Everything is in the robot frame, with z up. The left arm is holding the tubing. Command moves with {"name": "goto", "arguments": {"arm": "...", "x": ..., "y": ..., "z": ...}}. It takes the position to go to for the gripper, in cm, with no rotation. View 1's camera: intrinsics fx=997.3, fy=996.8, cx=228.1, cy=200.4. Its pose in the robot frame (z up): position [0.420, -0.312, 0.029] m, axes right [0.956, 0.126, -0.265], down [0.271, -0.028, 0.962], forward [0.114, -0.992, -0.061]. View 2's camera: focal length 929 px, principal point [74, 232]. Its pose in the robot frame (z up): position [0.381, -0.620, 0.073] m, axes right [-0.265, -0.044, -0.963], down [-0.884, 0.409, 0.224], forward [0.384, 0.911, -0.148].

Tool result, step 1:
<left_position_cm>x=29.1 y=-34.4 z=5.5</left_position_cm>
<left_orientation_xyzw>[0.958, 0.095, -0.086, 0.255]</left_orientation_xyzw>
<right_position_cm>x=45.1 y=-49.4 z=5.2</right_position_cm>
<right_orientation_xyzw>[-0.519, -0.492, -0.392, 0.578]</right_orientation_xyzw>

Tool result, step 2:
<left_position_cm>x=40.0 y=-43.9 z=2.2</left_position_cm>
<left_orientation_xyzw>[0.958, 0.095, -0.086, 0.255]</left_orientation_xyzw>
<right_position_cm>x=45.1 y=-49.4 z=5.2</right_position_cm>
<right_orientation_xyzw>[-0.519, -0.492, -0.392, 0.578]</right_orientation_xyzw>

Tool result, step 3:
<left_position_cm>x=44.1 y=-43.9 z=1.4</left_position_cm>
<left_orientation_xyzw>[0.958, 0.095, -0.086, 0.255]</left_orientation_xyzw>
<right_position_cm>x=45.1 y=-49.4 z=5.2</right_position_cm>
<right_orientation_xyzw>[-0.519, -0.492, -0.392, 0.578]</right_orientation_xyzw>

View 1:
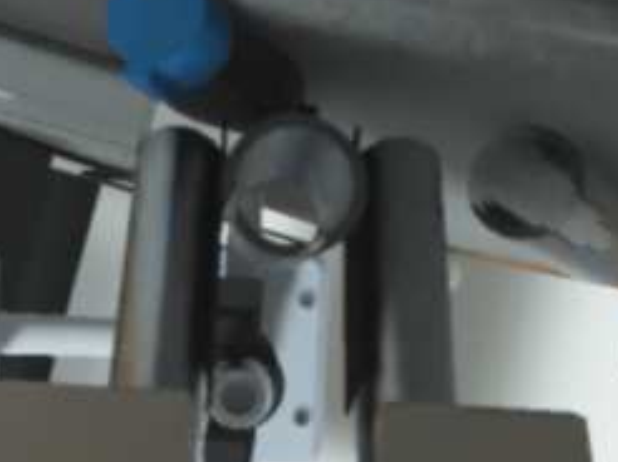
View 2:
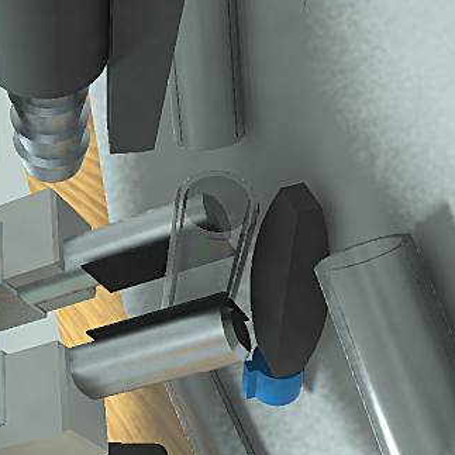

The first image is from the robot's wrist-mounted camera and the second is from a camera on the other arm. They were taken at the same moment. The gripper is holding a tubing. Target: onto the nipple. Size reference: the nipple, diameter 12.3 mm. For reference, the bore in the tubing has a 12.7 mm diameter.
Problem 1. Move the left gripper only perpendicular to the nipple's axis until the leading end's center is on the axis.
{"name": "goto", "arguments": {"arm": "left", "x": 44.3, "y": -43.8, "z": 4.4}}

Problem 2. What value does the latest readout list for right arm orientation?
[-0.519, -0.492, -0.392, 0.578]

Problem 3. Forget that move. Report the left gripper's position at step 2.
x=40.0 y=-43.9 z=2.2

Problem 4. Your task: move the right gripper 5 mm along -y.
{"name": "goto", "arguments": {"arm": "right", "x": 45.1, "y": -49.9, "z": 5.2}}
